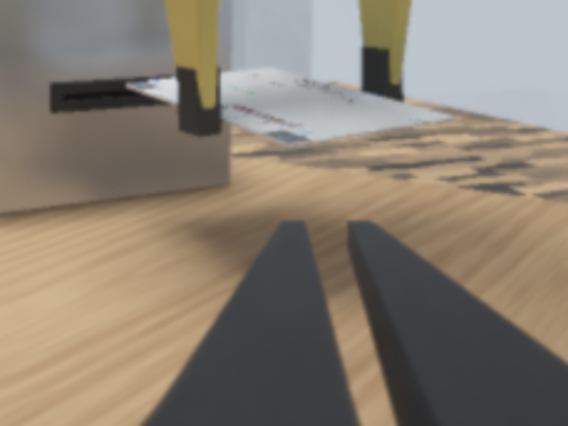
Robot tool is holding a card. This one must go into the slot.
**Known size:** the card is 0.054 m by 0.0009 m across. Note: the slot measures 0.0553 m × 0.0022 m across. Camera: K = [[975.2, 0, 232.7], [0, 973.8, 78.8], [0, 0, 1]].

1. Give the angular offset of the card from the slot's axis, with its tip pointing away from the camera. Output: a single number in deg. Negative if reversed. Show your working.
If it were straight, the card would be seen about 31° from end-on
It's seen about 33° from end-on
Its tail end leans 33 - 31 = 2° away from the camera, so its tip points toward the camera
Answer: -2
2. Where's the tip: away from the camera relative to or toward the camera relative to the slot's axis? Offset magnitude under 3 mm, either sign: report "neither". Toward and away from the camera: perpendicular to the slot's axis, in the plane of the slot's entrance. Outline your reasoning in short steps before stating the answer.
Tip at x=200, y=76, slot at x=140, y=92
Gap along the axis ≈ 20.1 mm
Pushed straight in, it lands at x=171, y=69
Its miss has a component of 24.2 px away from the camera
Scale that way ≈ 2.62 px/mm
Offset = 24.2 / 2.62 = 9.2 mm
Answer: Away
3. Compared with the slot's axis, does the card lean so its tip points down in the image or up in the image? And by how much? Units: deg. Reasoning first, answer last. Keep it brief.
Tip at x=200, y=76
50 mm back along its center line: x=292, y=104
If it were straight, that would be at x=289, y=96
The difference has a component of 7.4 px down in the image
At about 3.56 px/mm, that's 7.4 / 3.56 = 2.1 mm
Its tail end leans asin(2.1 / 50) = 2° that way, so its tip points up in the image
Answer: Up, 2 degrees
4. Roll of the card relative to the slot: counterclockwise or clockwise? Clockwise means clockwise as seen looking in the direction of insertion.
Counterclockwise
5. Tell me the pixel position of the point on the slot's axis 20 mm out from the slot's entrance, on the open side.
x=168, y=100
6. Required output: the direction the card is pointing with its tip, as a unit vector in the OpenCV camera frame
[-0.54, -0.16, 0.82]
